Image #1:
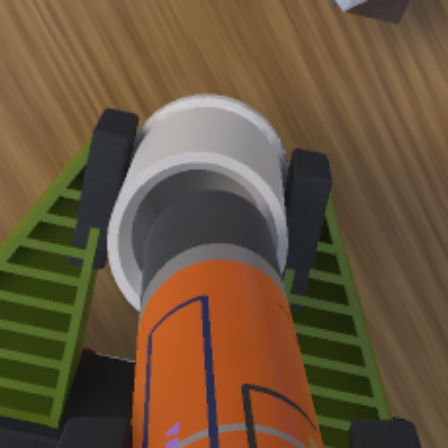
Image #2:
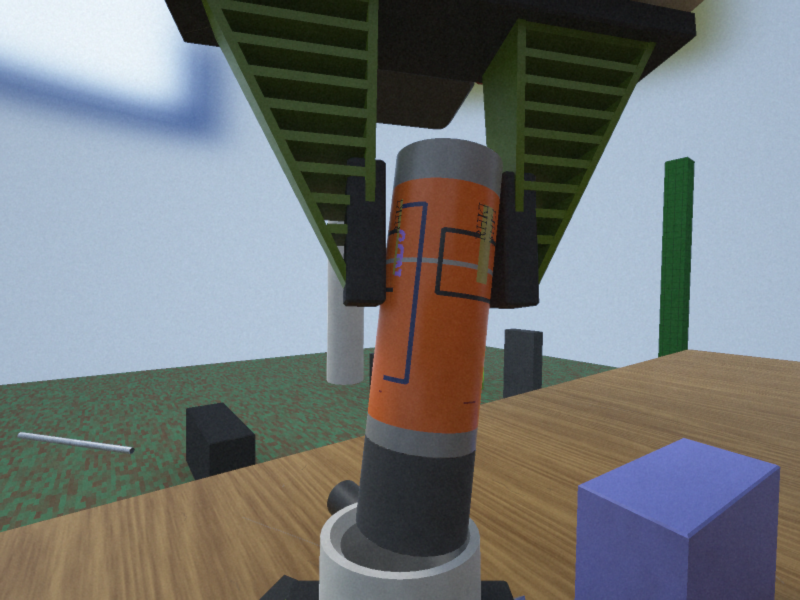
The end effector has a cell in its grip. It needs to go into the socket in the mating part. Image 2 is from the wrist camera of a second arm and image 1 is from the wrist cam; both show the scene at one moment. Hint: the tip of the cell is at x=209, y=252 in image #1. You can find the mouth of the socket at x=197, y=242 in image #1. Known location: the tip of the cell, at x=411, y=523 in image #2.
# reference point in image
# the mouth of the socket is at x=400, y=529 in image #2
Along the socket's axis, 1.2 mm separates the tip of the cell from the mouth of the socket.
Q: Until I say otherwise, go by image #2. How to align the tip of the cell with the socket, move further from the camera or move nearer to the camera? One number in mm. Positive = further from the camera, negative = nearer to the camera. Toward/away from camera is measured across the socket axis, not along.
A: 0.5

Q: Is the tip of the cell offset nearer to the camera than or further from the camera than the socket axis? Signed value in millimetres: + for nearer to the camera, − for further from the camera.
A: 0.5

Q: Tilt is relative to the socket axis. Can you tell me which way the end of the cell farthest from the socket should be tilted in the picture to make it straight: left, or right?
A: Left

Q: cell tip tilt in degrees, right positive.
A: -6

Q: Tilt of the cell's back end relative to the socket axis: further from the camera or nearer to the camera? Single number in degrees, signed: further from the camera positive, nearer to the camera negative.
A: -2
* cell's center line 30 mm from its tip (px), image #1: x=220, y=390
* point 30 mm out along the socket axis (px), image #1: x=180, y=364
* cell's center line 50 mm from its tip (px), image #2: x=438, y=261
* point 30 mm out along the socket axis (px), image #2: x=400, y=368
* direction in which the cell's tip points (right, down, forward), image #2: [-0.11, 0.99, -0.06]
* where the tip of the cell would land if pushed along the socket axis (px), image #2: x=411, y=530
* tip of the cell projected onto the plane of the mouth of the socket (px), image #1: x=209, y=248
